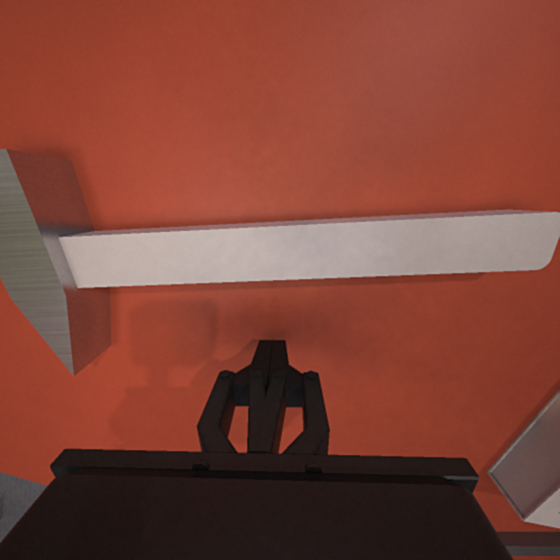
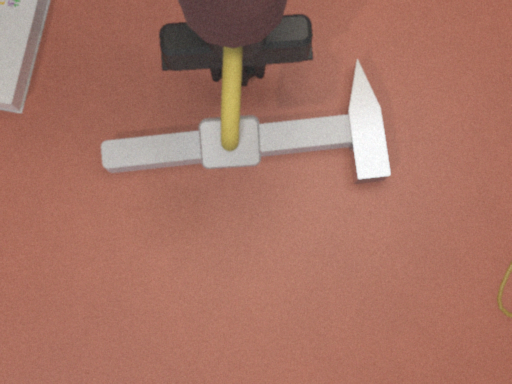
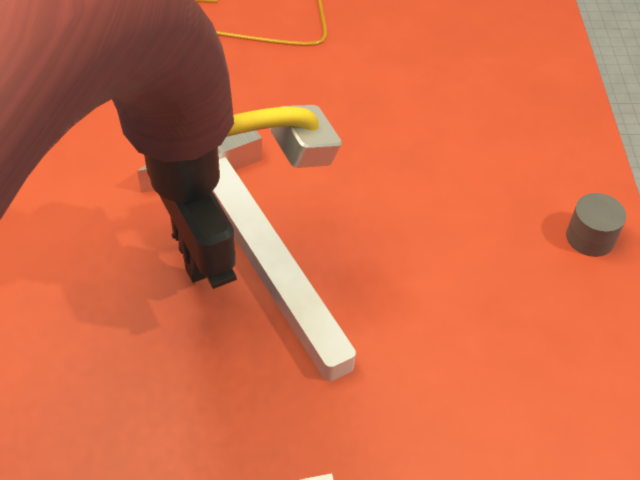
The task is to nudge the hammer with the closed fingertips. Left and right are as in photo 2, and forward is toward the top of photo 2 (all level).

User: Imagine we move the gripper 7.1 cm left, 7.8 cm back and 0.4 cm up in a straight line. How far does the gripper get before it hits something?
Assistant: About 6.3 cm
